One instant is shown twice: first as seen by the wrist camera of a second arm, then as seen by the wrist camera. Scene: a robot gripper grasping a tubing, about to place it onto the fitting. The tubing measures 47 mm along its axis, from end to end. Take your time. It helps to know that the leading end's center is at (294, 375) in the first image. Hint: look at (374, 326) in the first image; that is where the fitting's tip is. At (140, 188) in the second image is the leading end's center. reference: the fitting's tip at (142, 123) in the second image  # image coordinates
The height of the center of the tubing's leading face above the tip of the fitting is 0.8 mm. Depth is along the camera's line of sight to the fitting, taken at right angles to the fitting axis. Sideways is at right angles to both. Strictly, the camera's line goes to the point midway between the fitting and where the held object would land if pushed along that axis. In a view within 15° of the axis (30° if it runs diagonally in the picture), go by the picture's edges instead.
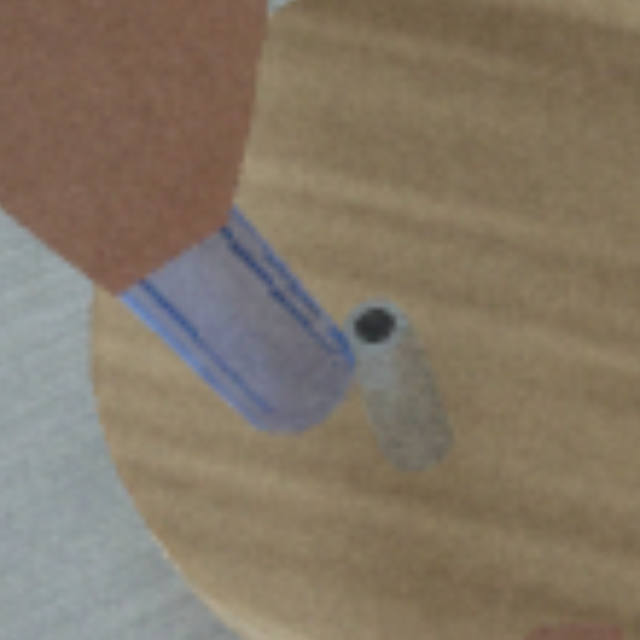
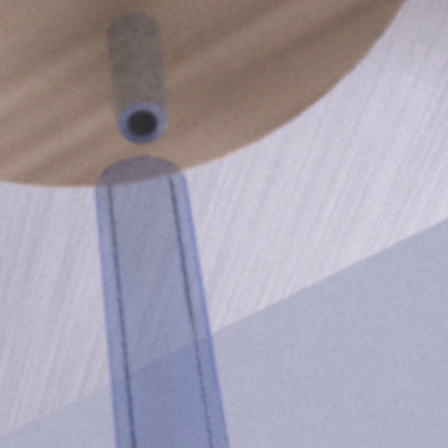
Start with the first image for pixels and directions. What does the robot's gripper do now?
Tilt the tubing's back end 9° right and 5° to the far side, pivoting on its leading end. Move the tubing 6.0 mm right and 1.7 mm to the far side. Then guide it straight on.
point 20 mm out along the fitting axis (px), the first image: (313, 159)
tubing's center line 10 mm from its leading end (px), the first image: (241, 318)
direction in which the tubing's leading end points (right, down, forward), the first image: [0.11, 0.43, 0.90]
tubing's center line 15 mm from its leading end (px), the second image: (156, 315)
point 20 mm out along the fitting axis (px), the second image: (156, 261)
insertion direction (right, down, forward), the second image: [-0.01, -0.58, 0.82]
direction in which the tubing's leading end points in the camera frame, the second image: [-0.05, -0.71, 0.71]
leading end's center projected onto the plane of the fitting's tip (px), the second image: (140, 183)
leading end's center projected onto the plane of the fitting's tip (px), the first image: (296, 381)
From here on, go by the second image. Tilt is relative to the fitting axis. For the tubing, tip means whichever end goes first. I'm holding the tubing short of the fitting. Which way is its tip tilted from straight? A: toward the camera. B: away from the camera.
A
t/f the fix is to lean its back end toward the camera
true
